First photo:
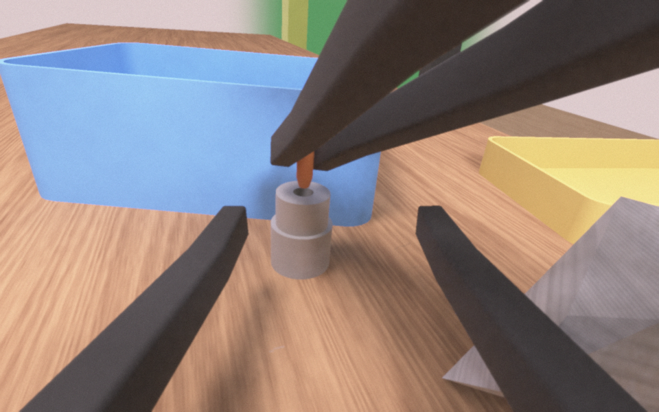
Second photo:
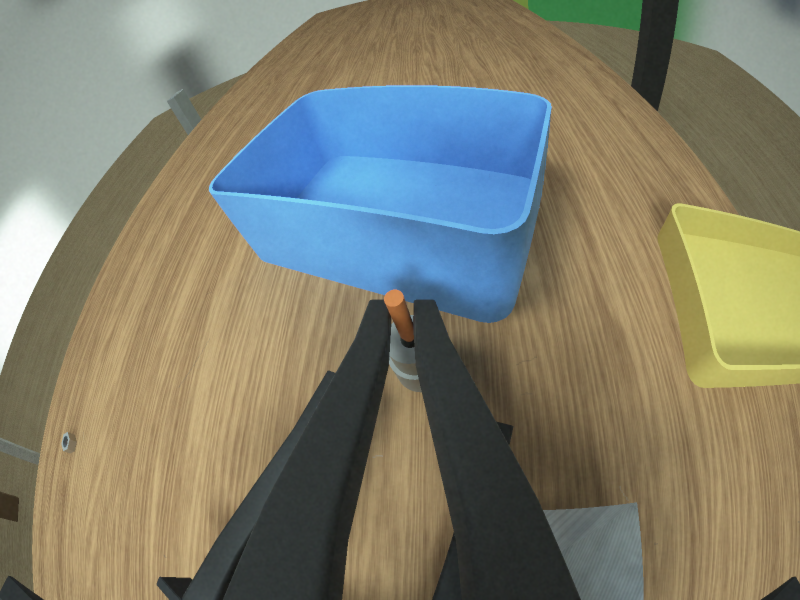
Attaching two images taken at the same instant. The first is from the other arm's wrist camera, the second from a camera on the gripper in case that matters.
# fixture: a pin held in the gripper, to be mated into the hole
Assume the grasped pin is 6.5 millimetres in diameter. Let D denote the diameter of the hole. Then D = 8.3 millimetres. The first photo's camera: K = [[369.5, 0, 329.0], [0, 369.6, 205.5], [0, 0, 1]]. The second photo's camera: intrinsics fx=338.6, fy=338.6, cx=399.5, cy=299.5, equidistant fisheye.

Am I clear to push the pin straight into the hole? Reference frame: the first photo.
Yes. It's lined up and straight, so push it straight in.
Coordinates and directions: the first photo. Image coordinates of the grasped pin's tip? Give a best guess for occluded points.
(304, 186)
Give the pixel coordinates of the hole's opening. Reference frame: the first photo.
(303, 192)
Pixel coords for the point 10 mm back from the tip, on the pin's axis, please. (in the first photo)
(305, 162)
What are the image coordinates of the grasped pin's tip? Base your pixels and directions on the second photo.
(409, 336)
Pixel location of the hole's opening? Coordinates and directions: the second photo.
(410, 338)
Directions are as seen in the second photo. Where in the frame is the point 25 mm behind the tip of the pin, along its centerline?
(396, 305)
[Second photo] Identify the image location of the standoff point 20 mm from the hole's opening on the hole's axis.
(401, 315)
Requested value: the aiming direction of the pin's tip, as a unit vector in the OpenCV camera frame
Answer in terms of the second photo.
[0.19, 0.52, 0.83]
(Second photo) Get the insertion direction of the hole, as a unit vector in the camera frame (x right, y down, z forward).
[0.19, 0.52, 0.83]
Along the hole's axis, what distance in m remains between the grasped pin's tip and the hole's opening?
0.003 m
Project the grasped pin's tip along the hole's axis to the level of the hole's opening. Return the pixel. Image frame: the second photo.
(410, 339)
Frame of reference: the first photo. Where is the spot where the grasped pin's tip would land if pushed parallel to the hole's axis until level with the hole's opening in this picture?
(303, 192)
